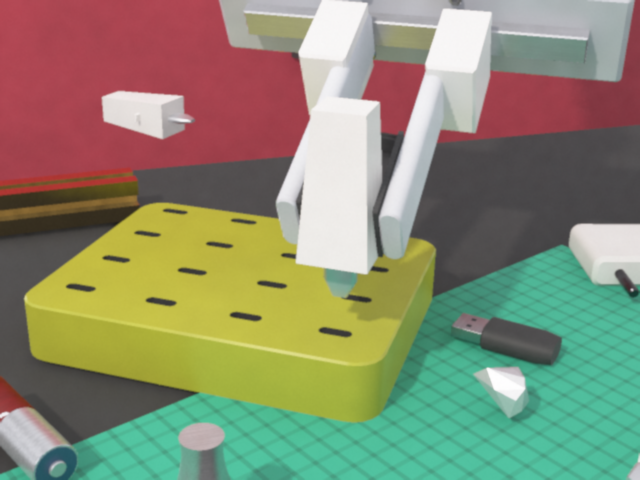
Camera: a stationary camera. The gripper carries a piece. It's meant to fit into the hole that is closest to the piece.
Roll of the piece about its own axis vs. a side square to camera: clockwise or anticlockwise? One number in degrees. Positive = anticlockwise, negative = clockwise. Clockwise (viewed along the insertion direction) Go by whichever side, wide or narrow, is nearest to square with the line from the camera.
-16
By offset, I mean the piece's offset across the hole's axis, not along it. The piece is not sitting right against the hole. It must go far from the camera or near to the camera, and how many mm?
Far from the camera, by 3 mm.
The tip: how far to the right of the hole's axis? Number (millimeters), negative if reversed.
1
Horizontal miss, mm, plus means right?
1 mm
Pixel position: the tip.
[339, 295]
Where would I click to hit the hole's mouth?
[335, 332]
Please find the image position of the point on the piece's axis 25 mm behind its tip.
[342, 224]
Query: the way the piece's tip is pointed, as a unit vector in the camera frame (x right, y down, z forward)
[-0.02, 0.91, 0.41]
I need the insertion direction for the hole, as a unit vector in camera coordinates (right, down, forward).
[-0.02, 0.91, 0.41]
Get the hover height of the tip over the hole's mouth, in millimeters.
16
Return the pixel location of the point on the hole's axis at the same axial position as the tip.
[336, 290]
